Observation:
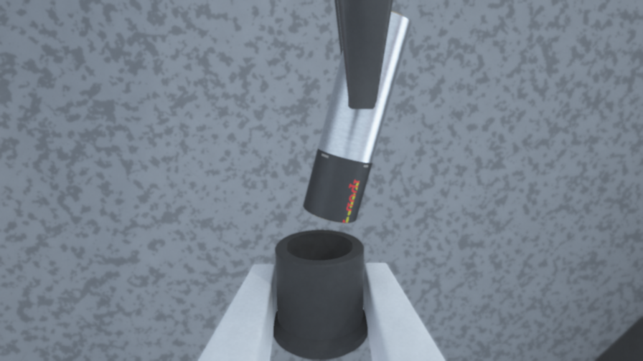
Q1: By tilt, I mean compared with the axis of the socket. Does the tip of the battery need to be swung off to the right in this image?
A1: Yes.
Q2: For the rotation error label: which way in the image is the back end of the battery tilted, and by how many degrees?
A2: Right, 15°
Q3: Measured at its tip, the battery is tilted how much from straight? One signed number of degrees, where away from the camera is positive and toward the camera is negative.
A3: -4°
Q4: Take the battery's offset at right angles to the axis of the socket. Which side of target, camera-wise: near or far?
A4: Far.
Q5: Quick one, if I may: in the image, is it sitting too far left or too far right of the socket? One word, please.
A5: right
